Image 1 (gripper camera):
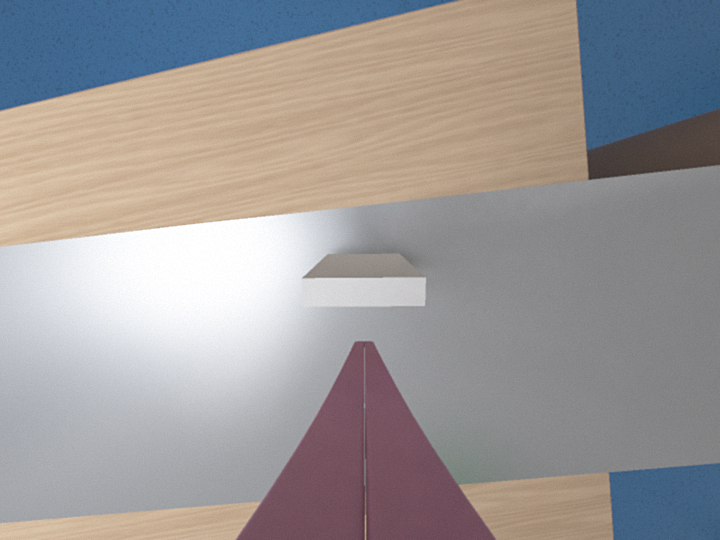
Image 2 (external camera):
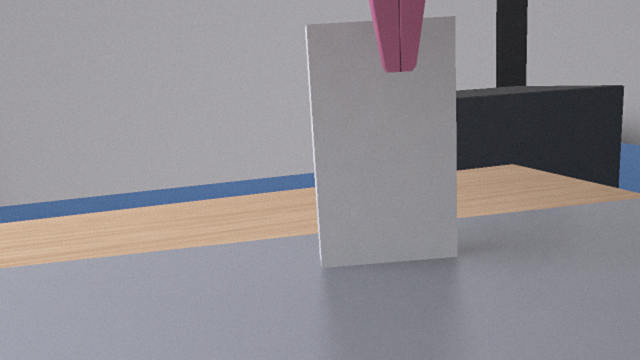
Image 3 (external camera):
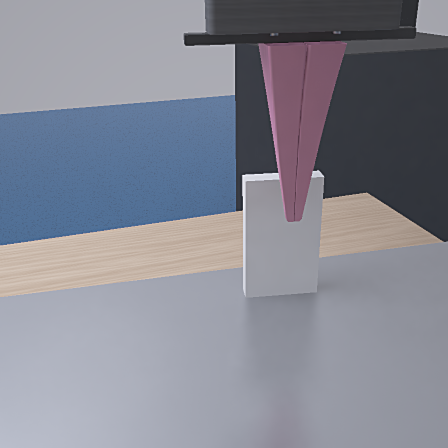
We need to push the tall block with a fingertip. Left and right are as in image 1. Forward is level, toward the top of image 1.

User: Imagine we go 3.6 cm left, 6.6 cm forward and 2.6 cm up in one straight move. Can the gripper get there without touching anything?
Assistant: No
